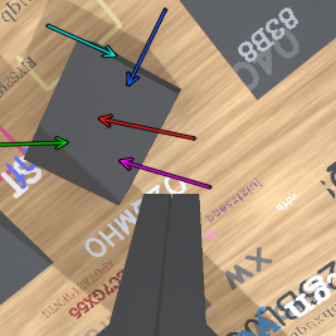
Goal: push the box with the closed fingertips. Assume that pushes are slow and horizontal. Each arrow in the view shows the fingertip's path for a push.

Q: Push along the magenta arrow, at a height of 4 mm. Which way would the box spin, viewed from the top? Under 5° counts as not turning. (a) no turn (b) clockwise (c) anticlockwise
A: b
